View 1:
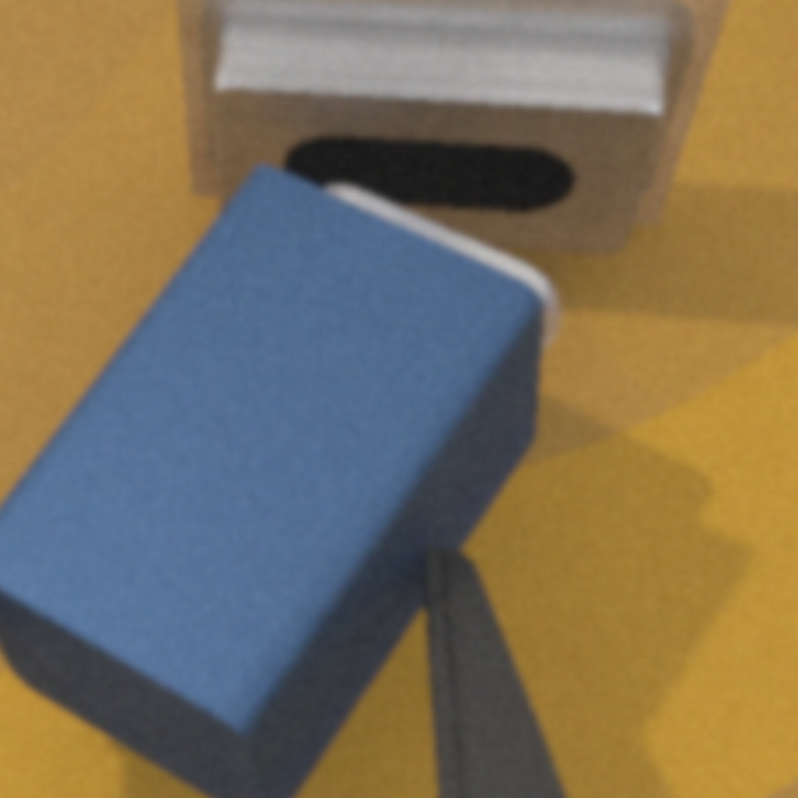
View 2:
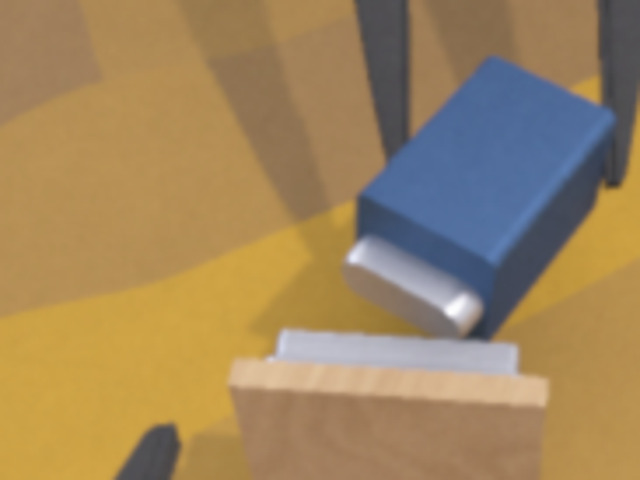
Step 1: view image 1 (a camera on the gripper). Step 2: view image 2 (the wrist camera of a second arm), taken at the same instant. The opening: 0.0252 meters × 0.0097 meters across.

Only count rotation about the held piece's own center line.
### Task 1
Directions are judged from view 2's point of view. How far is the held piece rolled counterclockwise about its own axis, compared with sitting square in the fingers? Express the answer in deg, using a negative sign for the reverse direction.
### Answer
-6
